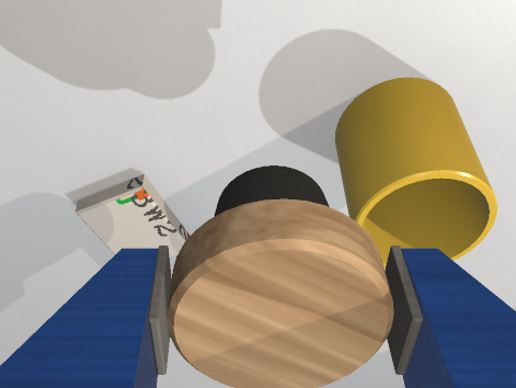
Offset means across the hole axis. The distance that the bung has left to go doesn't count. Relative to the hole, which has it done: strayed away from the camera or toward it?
toward
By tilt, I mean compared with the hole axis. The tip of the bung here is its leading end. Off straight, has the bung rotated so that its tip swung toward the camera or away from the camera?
Away from the camera
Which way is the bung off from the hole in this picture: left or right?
left
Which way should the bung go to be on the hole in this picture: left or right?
right
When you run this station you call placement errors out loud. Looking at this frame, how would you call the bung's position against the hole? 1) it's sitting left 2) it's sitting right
1
